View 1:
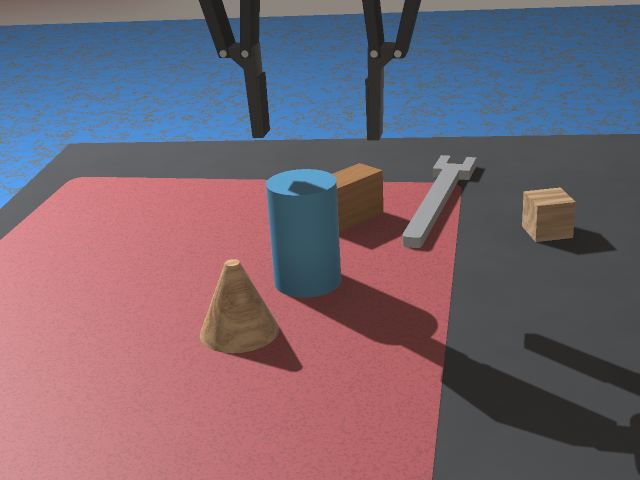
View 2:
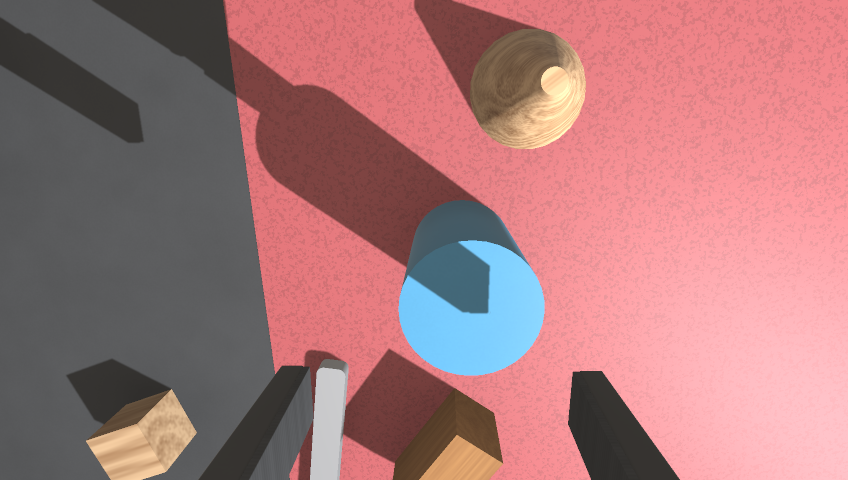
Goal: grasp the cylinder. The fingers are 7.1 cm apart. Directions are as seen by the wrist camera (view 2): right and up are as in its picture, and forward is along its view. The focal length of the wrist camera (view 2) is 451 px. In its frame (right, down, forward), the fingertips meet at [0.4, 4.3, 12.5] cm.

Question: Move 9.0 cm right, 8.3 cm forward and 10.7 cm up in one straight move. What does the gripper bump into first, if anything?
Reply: The cylinder
